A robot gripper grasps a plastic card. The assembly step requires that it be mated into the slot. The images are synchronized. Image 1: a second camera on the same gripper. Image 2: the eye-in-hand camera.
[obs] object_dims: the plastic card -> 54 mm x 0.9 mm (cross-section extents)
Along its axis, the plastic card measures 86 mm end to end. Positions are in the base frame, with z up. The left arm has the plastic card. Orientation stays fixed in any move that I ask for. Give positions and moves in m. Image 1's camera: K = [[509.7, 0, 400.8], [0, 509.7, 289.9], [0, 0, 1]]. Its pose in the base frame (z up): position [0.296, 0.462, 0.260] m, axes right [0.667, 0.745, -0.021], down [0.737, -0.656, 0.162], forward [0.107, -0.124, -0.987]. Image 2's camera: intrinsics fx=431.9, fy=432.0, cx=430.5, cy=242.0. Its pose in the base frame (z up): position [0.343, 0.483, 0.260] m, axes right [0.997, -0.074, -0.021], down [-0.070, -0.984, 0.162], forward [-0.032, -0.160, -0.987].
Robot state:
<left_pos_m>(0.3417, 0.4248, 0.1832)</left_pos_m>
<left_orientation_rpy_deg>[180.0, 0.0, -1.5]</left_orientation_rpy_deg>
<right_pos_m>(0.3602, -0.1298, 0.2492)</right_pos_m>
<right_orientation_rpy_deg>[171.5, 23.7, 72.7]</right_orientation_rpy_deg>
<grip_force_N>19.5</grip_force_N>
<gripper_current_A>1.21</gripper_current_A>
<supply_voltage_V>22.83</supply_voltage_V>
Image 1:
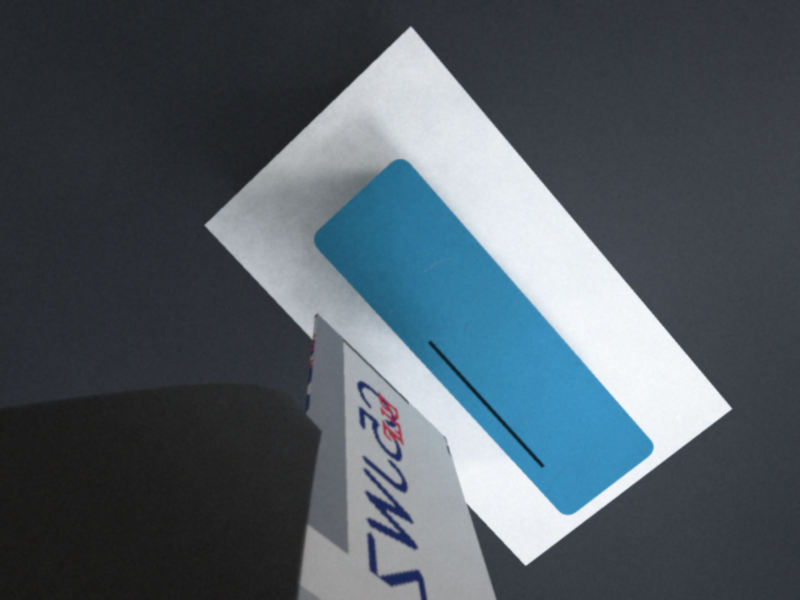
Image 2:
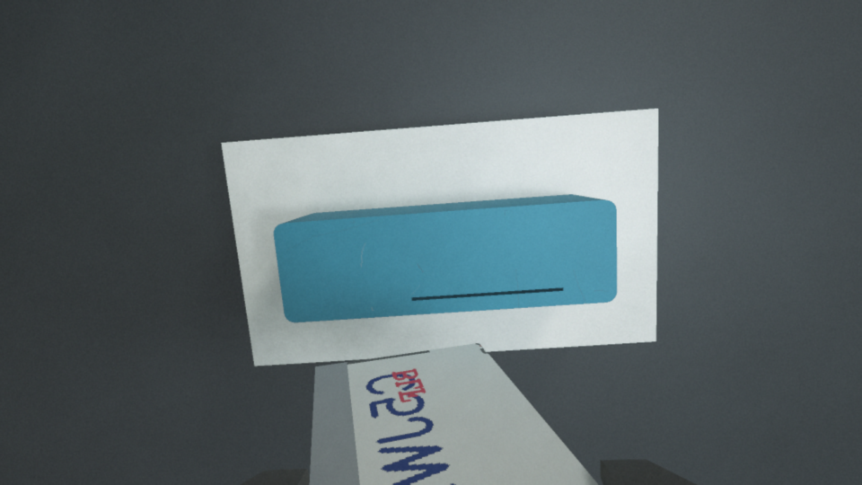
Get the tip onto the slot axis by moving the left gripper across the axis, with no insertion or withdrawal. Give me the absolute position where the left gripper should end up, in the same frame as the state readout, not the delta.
(0.3725, 0.4384, 0.1832)

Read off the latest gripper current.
1.21 A
